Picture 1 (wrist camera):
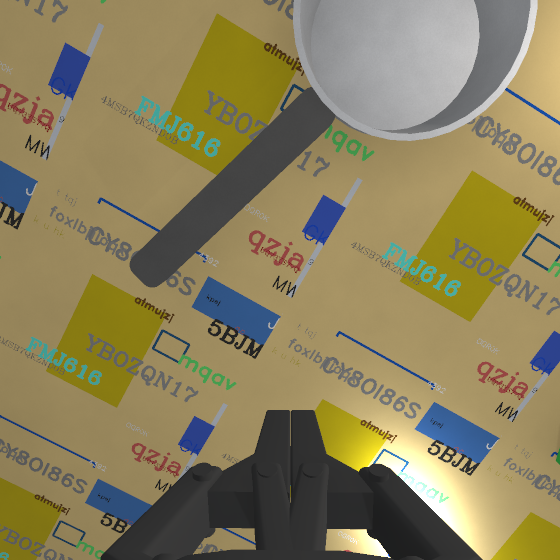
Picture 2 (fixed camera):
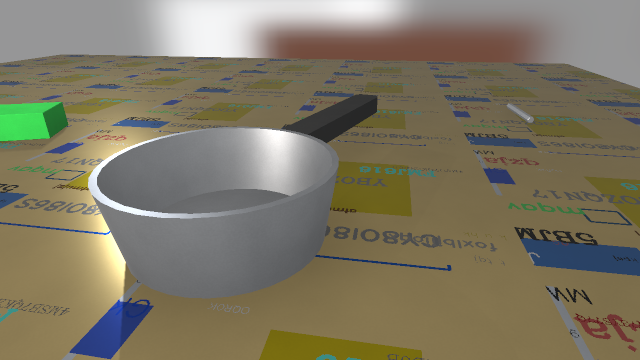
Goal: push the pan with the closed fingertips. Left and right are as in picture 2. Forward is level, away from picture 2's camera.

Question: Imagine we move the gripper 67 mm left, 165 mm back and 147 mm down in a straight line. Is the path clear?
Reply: No
